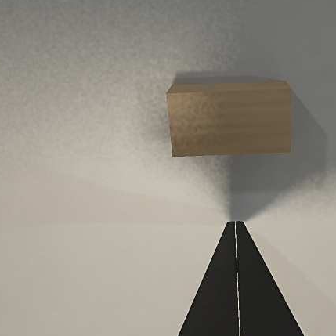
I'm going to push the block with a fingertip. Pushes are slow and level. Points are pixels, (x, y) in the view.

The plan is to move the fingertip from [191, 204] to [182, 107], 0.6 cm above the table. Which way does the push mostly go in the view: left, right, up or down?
up

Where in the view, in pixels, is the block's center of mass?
[230, 118]

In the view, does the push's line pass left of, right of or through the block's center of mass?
Left of it

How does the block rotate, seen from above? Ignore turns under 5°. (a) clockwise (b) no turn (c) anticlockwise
a
